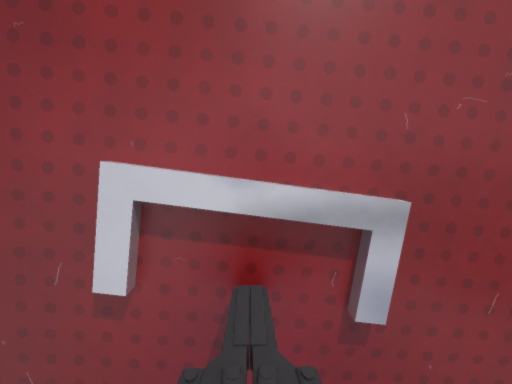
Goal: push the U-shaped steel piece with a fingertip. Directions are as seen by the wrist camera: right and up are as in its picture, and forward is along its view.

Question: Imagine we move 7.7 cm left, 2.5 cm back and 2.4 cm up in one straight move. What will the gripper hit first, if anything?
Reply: Nothing
